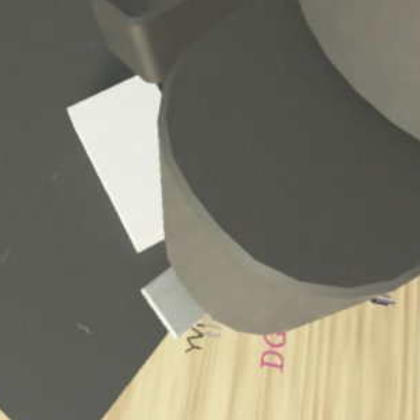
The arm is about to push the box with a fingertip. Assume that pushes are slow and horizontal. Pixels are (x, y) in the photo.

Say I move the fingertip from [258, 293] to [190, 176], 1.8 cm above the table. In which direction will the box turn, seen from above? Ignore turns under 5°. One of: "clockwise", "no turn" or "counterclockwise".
counterclockwise
